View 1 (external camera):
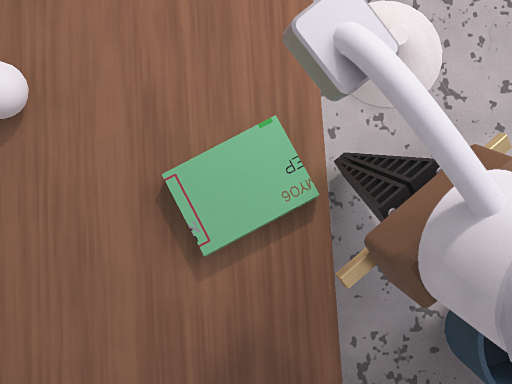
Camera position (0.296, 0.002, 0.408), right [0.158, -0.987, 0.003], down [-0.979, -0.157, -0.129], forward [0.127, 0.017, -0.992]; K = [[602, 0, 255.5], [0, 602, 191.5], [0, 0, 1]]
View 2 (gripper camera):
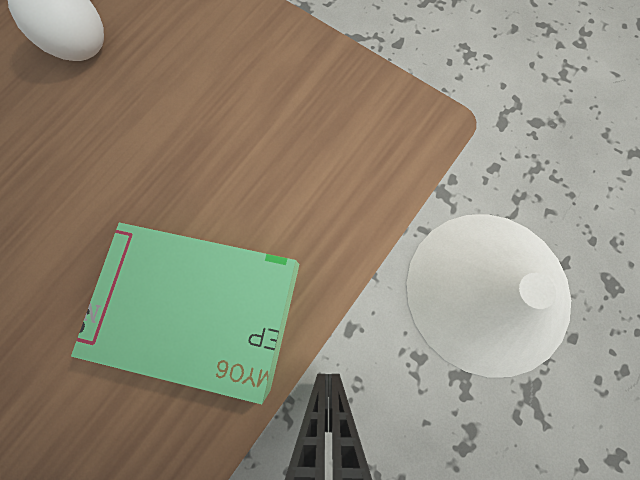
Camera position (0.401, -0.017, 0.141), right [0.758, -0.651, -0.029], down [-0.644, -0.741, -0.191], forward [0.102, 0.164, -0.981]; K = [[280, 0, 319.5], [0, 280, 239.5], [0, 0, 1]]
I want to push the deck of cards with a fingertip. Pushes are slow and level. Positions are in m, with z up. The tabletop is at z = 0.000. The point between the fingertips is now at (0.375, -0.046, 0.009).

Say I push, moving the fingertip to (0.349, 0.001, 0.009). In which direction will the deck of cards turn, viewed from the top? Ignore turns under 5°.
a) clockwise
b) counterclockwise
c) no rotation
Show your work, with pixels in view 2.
The push goes from (328, 385) to (216, 338).
In view 2, it goes mostly left.
The center of mass is at (194, 306).
The push's line passes below the center of mass.
Pushing left, below the center of mass, turns it clockwise.
Answer: a
